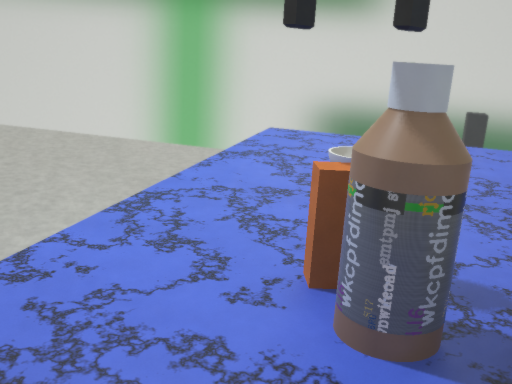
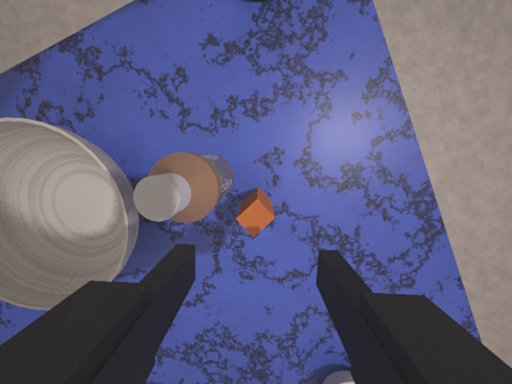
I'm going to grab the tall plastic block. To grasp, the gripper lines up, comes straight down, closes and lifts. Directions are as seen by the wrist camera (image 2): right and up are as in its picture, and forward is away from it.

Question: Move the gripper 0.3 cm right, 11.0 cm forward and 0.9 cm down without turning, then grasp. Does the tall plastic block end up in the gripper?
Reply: No.

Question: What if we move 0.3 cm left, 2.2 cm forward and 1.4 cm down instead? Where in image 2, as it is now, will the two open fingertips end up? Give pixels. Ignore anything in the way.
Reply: [202, 271] and [302, 275]

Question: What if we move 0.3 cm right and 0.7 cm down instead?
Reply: [202, 273] and [322, 278]
